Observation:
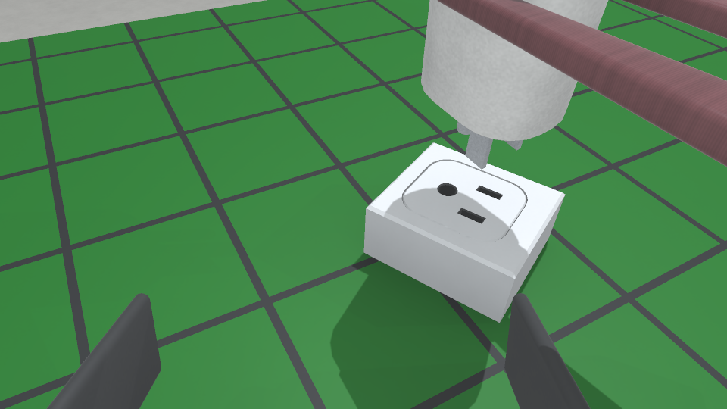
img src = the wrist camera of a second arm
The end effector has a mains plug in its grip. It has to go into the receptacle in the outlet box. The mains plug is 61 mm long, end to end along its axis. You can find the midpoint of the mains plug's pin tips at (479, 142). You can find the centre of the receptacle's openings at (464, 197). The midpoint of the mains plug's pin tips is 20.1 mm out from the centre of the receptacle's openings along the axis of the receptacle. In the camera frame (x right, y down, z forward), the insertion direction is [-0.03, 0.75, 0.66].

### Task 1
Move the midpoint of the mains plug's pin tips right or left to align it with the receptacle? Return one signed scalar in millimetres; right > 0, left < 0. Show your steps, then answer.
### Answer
Tip at (479, 142), receptacle at (464, 197)
Gap along the axis ≈ 20.1 mm
Pushed straight in, it lands at (467, 197)
Its miss has a component of 2.6 px right
Scale that way ≈ 3.41 px/mm
Offset = 2.6 / 3.41 = 0.8 mm
=> -0.8
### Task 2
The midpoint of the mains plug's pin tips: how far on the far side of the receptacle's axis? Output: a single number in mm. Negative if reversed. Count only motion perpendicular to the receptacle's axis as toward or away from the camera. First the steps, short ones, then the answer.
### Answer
Tip at (479, 142), receptacle at (464, 197)
Gap along the axis ≈ 20.1 mm
Pushed straight in, it lands at (467, 197)
Its miss has a component of 0.3 px closer to the camera
Scale that way ≈ 2.13 px/mm
Offset = 0.3 / 2.13 = 0.1 mm
=> -0.1
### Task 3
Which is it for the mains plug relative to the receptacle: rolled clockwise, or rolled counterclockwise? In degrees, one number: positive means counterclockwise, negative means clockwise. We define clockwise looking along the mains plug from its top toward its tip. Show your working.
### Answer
Across its tip, its midline runs from (459, 125) to (500, 159)
Matched to the receptacle, that would run from (452, 130) to (507, 153)
So it's rolled about 21° clockwise
=> -21
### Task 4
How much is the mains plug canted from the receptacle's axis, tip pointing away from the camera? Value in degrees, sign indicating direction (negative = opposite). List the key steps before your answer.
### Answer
Tip at (479, 142)
30 mm back along its center line: (502, 44)
If it were straight, that would be at (502, 36)
The difference has a component of 7.0 px closer to the camera
At about 1.78 px/mm, that's 7.0 / 1.78 = 3.9 mm
Its top leans asin(3.9 / 30) = 7° that way, so its tip points farther from the camera
=> 7
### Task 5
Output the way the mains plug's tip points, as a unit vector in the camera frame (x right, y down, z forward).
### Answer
[-0.01, 0.65, 0.76]
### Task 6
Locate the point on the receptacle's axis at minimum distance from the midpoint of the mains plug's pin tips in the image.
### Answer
(476, 141)
